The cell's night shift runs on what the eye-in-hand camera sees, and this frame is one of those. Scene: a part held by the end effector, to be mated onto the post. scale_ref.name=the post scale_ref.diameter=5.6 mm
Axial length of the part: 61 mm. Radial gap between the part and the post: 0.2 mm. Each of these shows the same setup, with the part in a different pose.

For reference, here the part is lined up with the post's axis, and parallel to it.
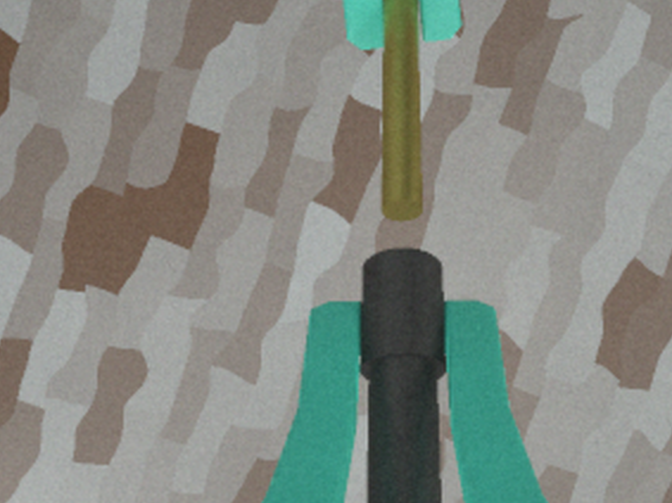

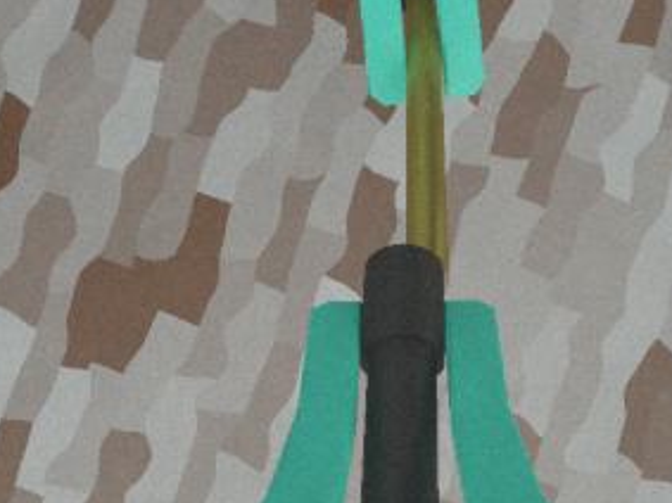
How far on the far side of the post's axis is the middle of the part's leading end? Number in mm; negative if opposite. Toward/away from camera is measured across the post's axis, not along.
-0.9
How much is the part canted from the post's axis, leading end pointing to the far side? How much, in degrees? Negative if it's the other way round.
7
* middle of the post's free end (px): (427, 267)
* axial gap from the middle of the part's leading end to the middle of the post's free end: 0.8 mm

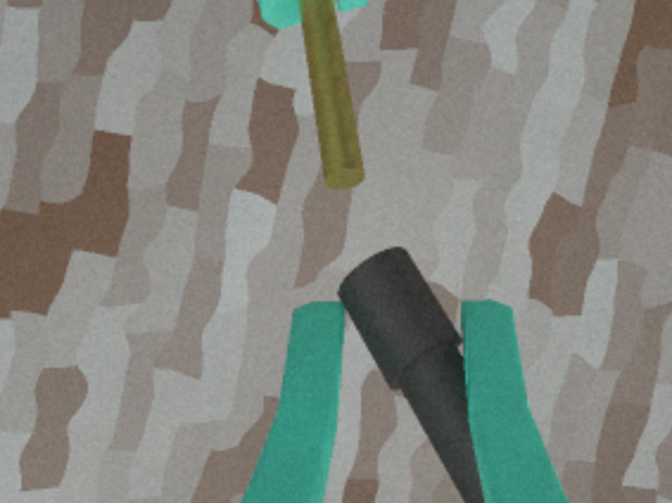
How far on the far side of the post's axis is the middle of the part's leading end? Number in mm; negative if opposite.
0.9
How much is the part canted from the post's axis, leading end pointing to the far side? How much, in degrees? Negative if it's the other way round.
-4
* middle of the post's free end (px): (344, 179)
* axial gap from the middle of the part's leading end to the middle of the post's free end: 12.9 mm

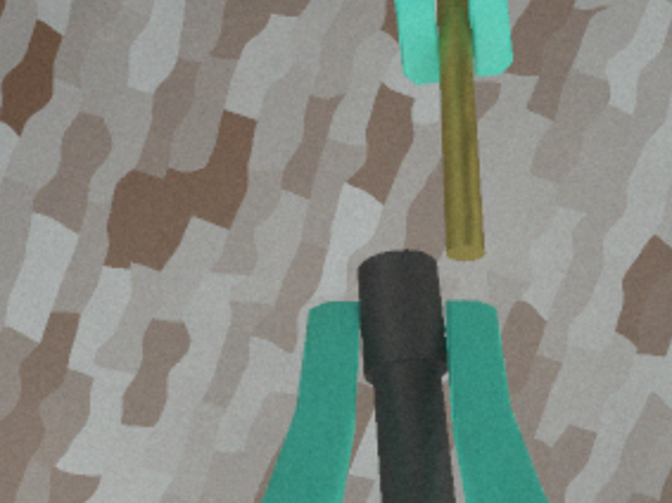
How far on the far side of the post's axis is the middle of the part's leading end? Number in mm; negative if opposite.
-13.3
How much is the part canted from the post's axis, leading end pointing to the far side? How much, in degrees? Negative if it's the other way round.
0
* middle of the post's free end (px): (465, 253)
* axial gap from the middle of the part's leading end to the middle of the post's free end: 7.0 mm

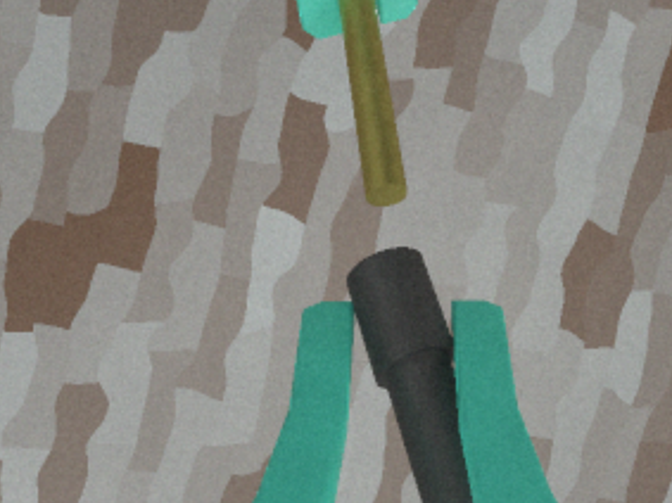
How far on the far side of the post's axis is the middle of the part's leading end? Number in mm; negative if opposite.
4.5
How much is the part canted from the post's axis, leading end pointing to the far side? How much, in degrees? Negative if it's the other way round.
-1
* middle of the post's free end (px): (386, 195)
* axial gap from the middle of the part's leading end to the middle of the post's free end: 7.5 mm

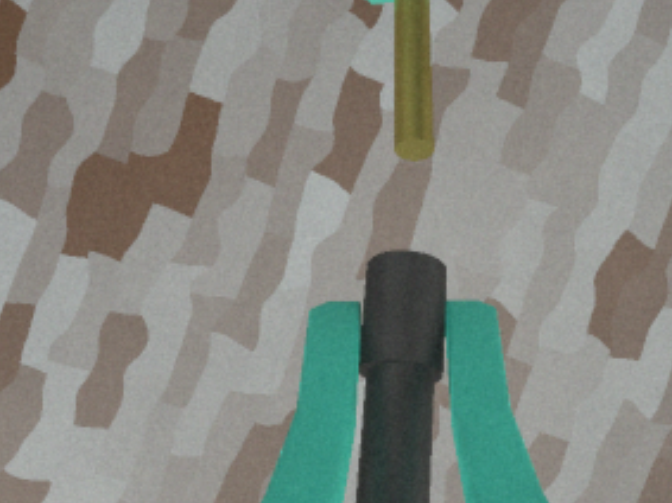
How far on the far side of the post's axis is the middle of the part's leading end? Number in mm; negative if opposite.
0.4
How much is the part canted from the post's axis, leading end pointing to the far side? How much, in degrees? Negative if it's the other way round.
-5
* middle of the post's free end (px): (414, 150)
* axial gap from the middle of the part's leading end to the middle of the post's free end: 16.7 mm

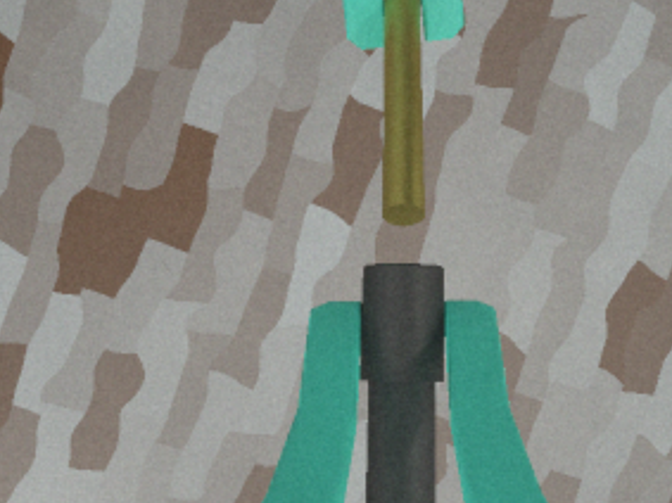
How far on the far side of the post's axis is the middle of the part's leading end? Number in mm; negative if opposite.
1.5
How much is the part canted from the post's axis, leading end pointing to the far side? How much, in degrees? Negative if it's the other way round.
-23
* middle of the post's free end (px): (403, 215)
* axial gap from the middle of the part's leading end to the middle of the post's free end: 6.1 mm

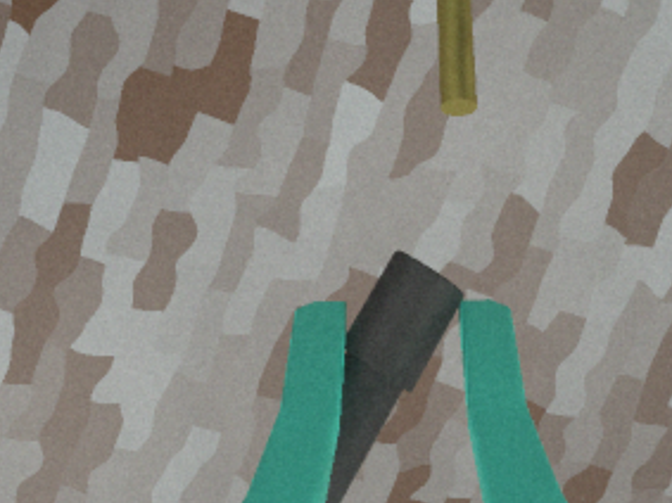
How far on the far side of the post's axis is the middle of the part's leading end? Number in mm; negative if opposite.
-9.4
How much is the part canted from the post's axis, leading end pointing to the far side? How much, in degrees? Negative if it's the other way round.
-13
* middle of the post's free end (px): (458, 107)
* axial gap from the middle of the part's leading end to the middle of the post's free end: 27.4 mm
